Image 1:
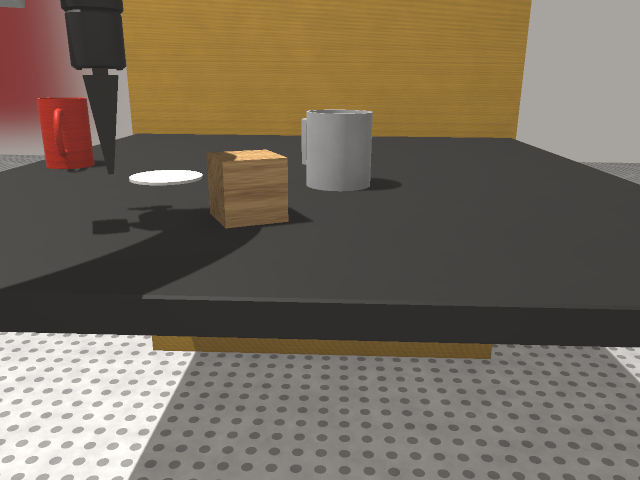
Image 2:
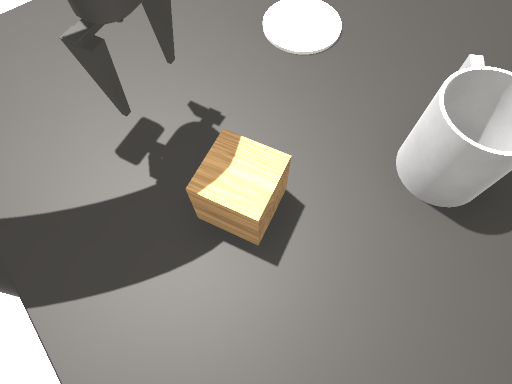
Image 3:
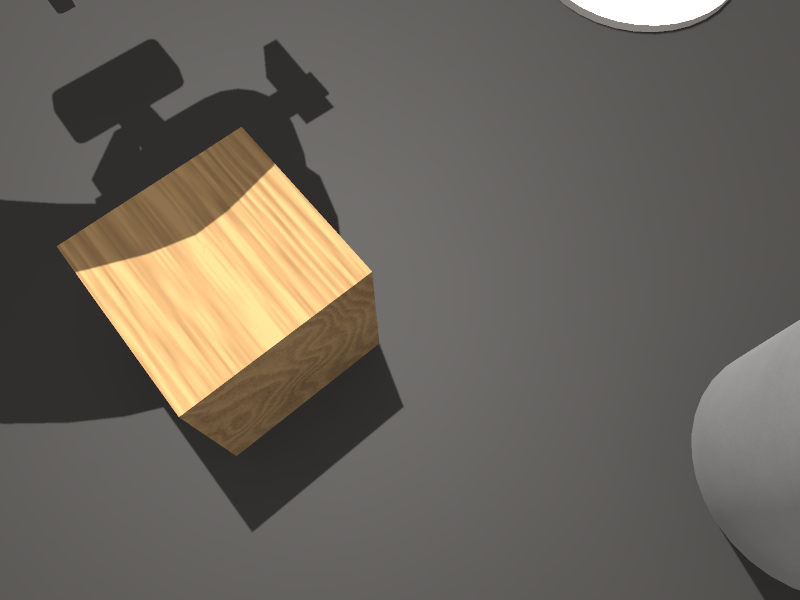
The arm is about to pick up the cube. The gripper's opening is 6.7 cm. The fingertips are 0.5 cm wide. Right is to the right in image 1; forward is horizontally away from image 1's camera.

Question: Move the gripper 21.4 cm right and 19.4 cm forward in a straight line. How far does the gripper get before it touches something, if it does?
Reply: About 25.7 cm
